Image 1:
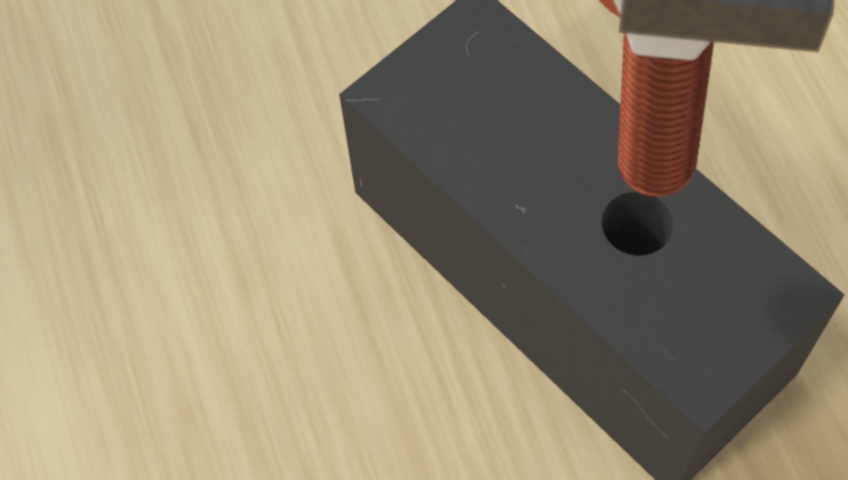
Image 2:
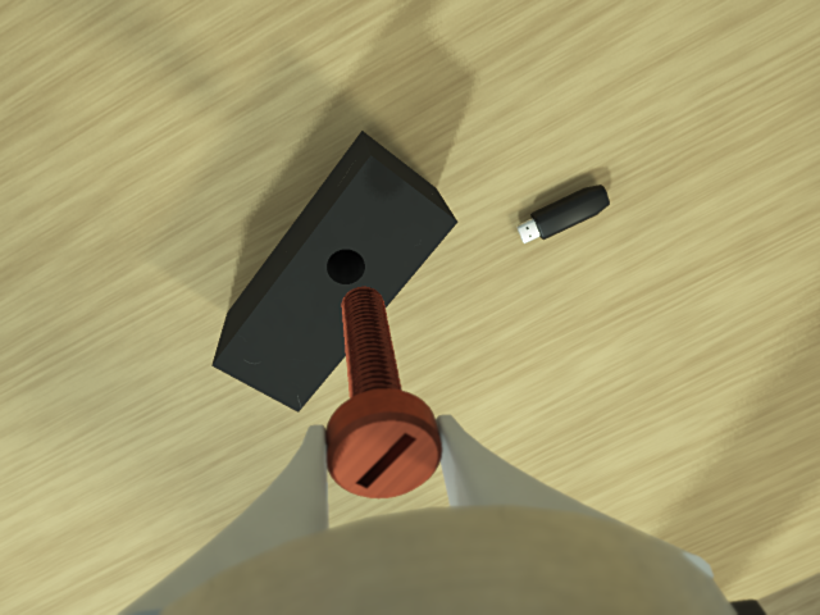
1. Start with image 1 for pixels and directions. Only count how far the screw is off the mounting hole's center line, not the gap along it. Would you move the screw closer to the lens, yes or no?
No
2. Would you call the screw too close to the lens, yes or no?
Yes
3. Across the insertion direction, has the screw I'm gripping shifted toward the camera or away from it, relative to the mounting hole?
It has shifted toward the camera.
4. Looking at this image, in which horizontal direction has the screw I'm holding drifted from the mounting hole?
To the right.
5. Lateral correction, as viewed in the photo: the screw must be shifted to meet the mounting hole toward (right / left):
Left
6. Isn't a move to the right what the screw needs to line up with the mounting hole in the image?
No
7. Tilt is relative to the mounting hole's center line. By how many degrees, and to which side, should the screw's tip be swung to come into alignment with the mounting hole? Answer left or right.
4 degrees, left
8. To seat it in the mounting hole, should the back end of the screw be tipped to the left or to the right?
right
